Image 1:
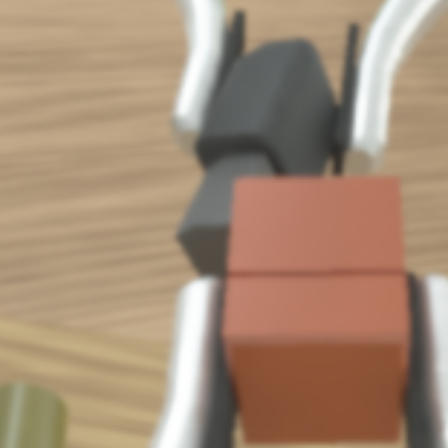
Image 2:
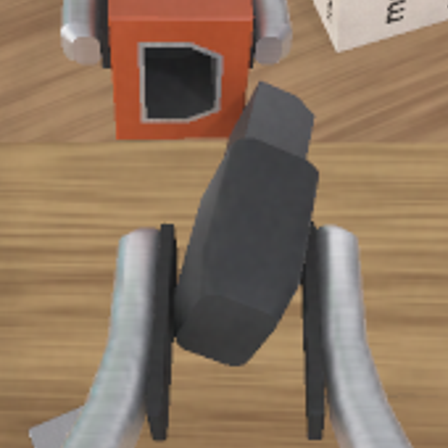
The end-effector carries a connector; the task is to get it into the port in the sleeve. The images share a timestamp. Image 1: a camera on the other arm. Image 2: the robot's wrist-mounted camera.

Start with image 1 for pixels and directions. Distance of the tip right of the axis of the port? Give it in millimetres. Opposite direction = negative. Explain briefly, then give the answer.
Tip at x=218, y=259, port at x=320, y=239
Gap along the axis ≈ 1.7 mm
Pushed straight in, it lands at x=217, y=269
Its miss has a component of 101.3 px left
Scale that way ≈ 7.74 px/mm
Offset = 101.3 / 7.74 = 13.1 mm
=> -13.1

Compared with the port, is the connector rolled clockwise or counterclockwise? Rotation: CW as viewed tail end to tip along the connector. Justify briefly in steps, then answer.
Across its tip, its midline runs from x=187, y=260 to x=250, y=258
Matched to the port, that would run from x=184, y=252 to x=252, y=265
So it's rolled about 17° clockwise
=> Clockwise

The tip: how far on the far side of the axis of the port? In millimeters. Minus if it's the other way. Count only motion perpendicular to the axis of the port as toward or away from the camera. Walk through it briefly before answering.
Image 1: tip at x=218, y=259, port at x=320, y=239
Image 2: tip at x=273, y=121, port at x=180, y=84
Let g be the gap along the axis, d the offset away from image 1's camera, and s the offset to the right in image 1
s ≈ -13.1 mm
In image 1 it looks -2.8 mm out along the axis: 0.74 g - 0.67 d - 0.05 s = -2.8
In image 2 it looks 5.9 mm out along the axis: 0.65 g + 0.76 d + 0.04 s = 5.9
Solving: g = 1.7 mm, d = 7.0 mm
=> 7.0

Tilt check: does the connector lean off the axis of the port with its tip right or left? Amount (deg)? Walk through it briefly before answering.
Tip at x=218, y=259
30 mm back along its center line: x=282, y=113
If it were straight, that would be at x=231, y=109
The difference has a component of 51.2 px right
At about 6.66 px/mm, that's 51.2 / 6.66 = 7.7 mm
Its tail end leans asin(7.7 / 30) = 15° that way, so its tip points left
=> Left, 15°
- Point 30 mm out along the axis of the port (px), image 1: x=321, y=85
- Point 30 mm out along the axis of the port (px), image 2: x=190, y=247
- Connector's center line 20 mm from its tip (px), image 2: x=250, y=221
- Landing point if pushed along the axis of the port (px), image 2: x=272, y=112

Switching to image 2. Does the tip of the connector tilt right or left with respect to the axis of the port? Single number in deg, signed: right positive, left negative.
15

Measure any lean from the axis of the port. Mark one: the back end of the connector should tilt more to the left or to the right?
right
